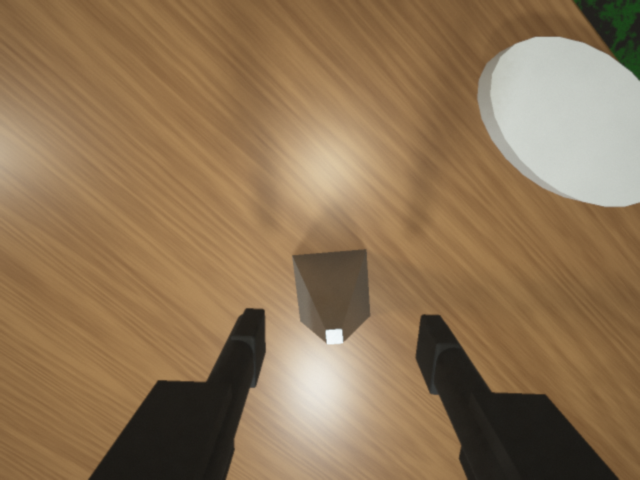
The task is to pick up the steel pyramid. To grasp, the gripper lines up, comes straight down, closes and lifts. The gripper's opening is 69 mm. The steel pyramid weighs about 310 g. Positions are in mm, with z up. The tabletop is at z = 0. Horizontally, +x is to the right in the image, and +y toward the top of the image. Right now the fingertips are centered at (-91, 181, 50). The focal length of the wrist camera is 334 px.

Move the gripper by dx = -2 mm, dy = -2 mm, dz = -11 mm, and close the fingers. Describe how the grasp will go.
It's held firmly, and lifts cleanly.
